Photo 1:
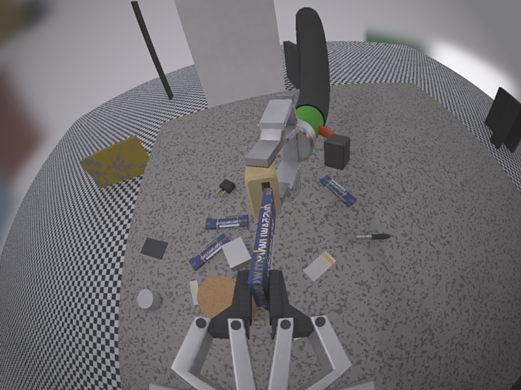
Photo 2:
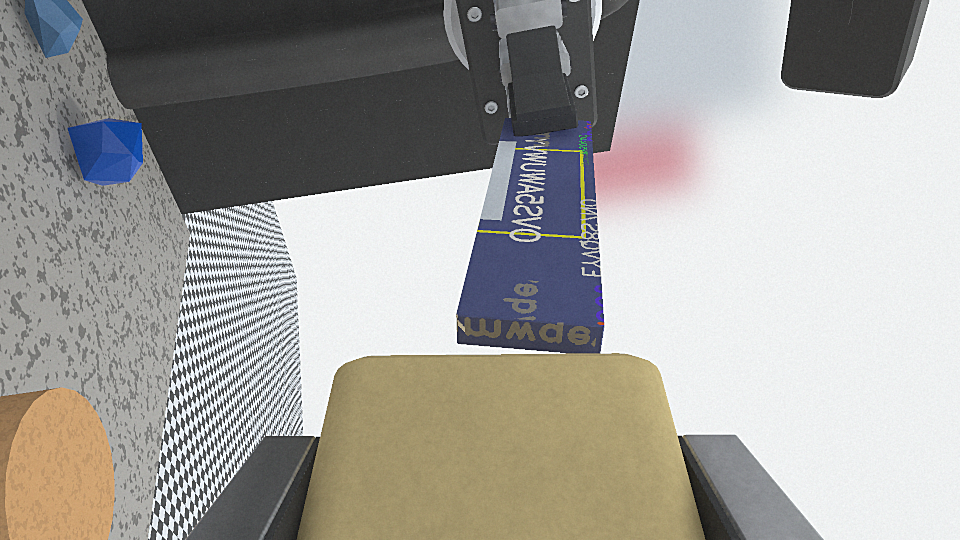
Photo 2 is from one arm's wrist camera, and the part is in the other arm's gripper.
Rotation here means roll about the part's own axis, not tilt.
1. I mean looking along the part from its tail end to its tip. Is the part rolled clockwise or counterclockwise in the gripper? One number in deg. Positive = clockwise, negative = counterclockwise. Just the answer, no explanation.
-9

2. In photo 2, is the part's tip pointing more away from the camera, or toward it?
toward

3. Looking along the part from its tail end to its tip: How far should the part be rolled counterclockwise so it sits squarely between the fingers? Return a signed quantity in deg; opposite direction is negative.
-9
